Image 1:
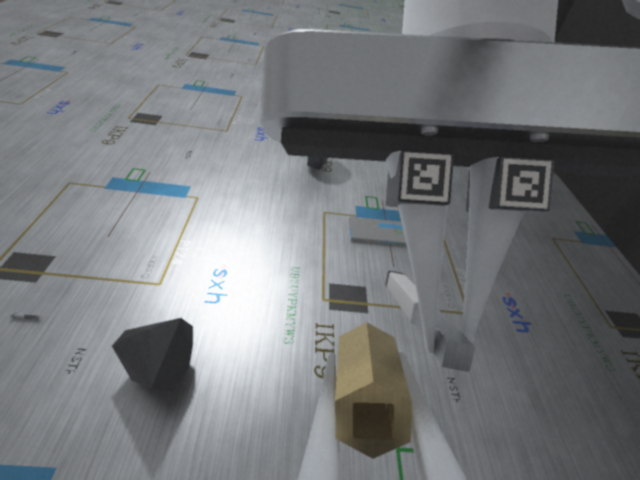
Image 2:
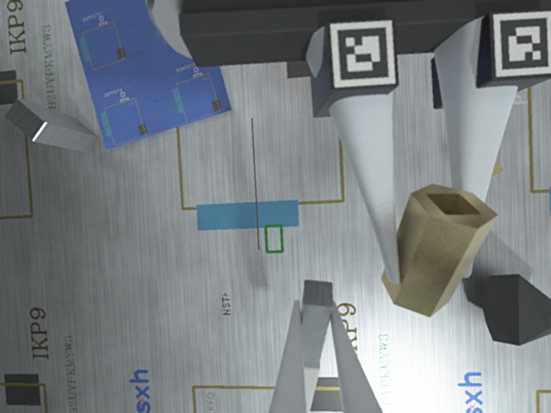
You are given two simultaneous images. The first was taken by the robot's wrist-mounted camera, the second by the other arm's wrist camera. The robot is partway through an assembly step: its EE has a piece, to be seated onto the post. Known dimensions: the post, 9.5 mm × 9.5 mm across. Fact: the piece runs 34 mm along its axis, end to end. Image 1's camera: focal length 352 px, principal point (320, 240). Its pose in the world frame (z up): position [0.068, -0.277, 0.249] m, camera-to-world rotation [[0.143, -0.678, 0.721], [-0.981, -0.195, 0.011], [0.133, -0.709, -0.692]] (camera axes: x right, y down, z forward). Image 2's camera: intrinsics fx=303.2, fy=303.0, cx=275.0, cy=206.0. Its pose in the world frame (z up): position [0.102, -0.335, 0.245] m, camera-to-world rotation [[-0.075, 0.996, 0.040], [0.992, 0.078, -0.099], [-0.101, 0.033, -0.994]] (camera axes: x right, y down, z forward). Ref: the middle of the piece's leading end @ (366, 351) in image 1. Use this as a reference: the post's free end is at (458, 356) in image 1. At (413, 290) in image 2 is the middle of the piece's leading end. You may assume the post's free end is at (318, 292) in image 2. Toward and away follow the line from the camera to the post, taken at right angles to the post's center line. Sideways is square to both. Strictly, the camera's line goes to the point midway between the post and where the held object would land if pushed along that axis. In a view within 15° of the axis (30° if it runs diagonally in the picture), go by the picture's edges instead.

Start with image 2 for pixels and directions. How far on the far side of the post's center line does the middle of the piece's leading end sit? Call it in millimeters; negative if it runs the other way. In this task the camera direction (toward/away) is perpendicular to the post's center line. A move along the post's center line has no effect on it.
15

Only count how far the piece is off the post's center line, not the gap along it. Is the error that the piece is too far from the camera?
Yes

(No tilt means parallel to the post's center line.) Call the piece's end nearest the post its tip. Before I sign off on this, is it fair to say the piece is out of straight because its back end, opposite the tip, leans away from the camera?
Yes

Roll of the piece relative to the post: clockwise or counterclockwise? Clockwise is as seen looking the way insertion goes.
Counterclockwise

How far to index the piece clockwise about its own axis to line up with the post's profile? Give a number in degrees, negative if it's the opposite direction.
12
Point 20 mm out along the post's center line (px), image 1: (483, 386)
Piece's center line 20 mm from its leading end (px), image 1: (369, 386)
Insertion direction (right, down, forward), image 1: [0.04, -0.09, 0.99]
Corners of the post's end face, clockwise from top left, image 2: (304, 279), (332, 282), (333, 307), (302, 304)
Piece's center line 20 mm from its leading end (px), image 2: (434, 243)
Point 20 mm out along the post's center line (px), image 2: (325, 251)
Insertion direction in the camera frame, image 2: [-0.01, 0.76, 0.65]
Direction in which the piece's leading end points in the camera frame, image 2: [-0.04, 0.82, 0.57]
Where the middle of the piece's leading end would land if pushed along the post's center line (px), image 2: (412, 292)
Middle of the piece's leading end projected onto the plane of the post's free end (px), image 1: (366, 349)
